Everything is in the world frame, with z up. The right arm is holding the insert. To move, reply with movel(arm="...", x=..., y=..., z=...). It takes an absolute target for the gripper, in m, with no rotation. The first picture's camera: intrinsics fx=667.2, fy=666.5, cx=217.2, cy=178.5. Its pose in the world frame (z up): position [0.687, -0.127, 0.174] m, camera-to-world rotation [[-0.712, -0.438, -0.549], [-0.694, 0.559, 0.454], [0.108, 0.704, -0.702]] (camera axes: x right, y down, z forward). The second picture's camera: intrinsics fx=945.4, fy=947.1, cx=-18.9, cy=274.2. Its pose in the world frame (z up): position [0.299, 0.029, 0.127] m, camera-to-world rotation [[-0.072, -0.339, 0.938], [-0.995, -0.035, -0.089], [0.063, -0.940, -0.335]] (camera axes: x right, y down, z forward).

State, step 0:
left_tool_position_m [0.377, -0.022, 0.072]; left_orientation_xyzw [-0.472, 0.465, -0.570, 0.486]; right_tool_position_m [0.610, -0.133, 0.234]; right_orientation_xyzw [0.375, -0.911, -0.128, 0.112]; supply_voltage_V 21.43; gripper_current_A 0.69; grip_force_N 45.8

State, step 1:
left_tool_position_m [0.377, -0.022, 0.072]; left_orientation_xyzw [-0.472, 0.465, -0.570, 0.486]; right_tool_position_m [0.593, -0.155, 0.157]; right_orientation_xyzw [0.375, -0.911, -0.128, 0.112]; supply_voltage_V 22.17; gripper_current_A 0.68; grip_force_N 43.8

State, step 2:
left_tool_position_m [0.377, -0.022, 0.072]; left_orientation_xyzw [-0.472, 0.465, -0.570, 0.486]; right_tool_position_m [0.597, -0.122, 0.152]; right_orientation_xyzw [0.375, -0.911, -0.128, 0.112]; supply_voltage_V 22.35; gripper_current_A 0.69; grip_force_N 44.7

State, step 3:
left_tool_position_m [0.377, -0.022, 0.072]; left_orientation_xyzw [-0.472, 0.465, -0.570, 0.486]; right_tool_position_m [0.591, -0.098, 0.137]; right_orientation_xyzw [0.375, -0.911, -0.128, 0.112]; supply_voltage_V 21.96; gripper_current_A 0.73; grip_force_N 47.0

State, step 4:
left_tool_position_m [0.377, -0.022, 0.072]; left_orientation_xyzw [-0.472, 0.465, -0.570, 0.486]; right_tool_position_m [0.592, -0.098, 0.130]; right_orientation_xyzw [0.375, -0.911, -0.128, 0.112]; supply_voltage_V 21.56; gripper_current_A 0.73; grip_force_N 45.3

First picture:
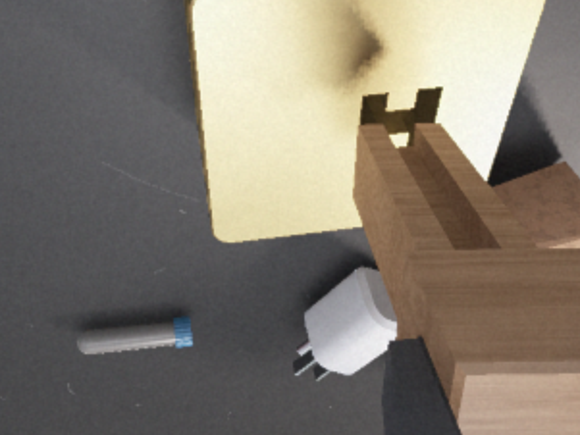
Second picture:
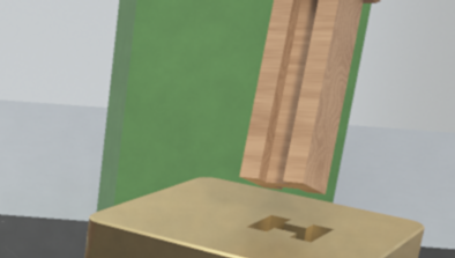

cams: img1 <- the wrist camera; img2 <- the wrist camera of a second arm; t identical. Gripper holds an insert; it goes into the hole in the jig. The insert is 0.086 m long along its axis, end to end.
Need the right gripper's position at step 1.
[0.593, -0.155, 0.157]
